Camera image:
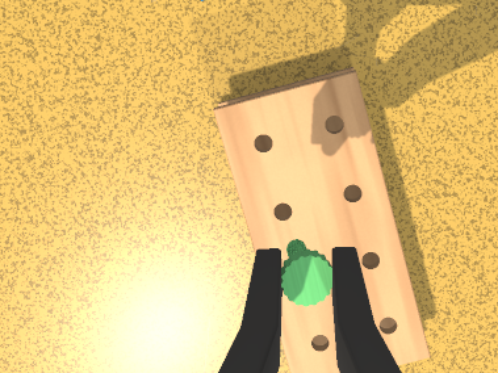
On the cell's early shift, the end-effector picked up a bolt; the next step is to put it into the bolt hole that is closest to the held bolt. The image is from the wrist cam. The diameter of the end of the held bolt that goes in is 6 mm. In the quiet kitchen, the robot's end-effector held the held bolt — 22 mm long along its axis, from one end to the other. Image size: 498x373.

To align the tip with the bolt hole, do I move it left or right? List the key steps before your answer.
Tip at [296, 248], bolt hole at [282, 211]
Gap along the axis ≈ 36.6 mm
Pushed straight in, it lands at [298, 209]
Its miss has a component of 14.9 px right
Scale that way ≈ 2.8 px/mm
Offset = 14.9 / 2.8 = 5.3 mm
So: Left

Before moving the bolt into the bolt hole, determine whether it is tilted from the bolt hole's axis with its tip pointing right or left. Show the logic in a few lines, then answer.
Tip at [296, 248]
20 mm back along its center line: [306, 277]
If it were straight, that would be at [294, 276]
The difference has a component of 12.3 px right
At about 3.73 px/mm, that's 12.3 / 3.73 = 3.3 mm
Its back end leans asin(3.3 / 20) = 9° that way, so its tip points left
So: Left

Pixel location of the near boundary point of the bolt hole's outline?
[283, 203]

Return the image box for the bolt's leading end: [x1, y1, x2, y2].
[286, 239, 305, 257]

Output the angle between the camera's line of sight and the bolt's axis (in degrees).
24 deg

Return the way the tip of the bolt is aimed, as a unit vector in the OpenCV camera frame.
[-0.17, -0.14, 0.98]

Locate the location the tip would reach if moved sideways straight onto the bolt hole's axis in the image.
[277, 251]
